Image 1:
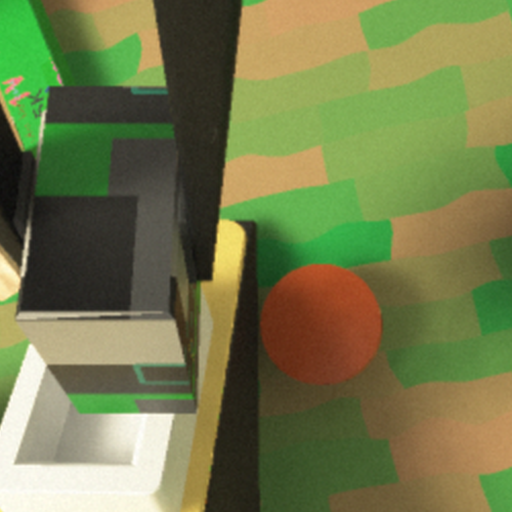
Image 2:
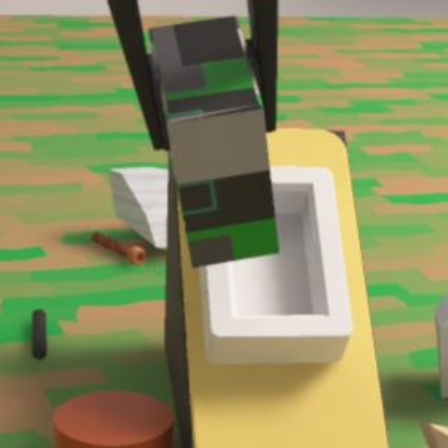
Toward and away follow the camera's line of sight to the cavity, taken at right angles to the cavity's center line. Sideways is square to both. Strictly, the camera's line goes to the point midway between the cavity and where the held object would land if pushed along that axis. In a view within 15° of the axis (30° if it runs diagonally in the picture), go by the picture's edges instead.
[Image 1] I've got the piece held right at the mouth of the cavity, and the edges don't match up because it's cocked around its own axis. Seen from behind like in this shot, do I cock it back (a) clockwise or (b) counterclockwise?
a
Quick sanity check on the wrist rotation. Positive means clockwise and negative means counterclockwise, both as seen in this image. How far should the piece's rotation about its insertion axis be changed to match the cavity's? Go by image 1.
4°
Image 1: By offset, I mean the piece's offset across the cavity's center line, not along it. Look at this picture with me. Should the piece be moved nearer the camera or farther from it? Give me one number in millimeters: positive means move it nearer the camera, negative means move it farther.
-8.2 mm
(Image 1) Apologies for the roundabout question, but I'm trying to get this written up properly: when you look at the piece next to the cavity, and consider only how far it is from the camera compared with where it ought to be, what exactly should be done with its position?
Move it farther from the camera
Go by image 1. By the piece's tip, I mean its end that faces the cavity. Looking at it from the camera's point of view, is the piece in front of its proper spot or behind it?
front
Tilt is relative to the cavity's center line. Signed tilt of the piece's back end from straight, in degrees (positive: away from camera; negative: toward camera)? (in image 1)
-19°
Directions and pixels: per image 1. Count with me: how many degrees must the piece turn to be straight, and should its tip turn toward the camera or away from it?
19 degrees, toward the camera.
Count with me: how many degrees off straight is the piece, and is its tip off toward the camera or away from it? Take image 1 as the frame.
19 degrees, away from the camera.
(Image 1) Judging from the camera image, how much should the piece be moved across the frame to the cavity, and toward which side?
16.1 mm toward the left
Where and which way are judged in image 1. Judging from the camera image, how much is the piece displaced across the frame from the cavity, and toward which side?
16.1 mm toward the right
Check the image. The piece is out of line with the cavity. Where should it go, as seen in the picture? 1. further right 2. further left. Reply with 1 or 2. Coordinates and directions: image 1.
2
